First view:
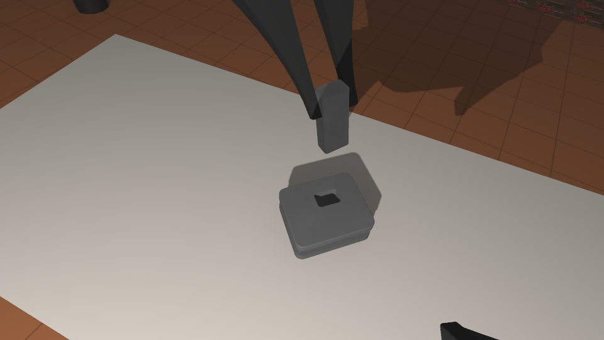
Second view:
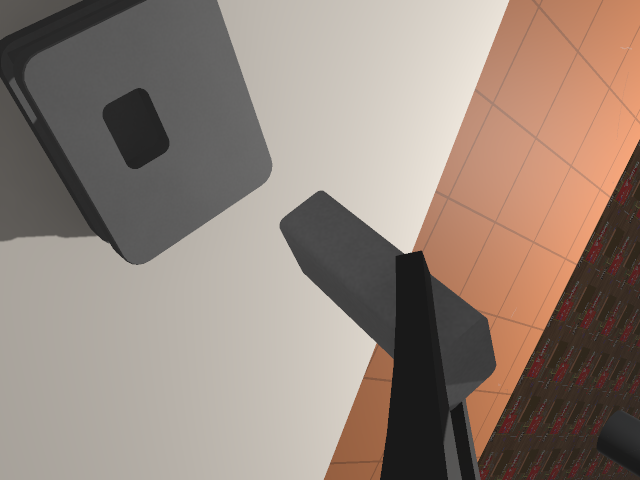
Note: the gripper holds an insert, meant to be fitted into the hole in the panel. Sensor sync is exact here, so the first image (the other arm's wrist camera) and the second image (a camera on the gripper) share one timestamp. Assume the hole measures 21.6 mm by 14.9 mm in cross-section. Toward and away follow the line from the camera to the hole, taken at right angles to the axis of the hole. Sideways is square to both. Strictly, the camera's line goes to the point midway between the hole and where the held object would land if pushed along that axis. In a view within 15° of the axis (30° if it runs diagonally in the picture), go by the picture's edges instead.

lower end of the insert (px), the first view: [333, 143]
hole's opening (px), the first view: [327, 197]
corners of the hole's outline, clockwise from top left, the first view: [313, 194], [335, 188], [341, 201], [319, 207]
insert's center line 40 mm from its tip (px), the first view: [331, 96]
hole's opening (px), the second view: [137, 129]
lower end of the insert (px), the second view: [313, 233]
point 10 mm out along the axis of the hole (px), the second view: [153, 138]
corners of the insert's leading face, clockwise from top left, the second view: [276, 222], [323, 186], [347, 243], [305, 277]
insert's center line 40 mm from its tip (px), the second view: [444, 347]
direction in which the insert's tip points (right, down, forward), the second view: [-0.57, -0.50, 0.65]
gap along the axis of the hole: 77 mm
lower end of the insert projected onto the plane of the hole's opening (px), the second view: [150, 140]
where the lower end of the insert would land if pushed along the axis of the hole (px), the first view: [323, 201]

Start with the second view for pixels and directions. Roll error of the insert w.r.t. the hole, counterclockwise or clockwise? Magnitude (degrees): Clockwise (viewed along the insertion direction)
counterclockwise, 8.5°

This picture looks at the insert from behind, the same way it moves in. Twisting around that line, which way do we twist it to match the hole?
Clockwise.

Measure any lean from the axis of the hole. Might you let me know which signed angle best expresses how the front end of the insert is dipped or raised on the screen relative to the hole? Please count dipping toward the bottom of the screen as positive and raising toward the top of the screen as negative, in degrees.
-8.5°

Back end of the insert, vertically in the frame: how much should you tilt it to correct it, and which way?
8.5°, up

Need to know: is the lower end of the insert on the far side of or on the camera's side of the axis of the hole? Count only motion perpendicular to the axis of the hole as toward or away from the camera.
far side

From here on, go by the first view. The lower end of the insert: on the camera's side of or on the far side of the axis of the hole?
camera's side

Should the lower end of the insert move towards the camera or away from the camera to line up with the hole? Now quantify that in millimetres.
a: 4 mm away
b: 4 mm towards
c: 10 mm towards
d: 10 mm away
a
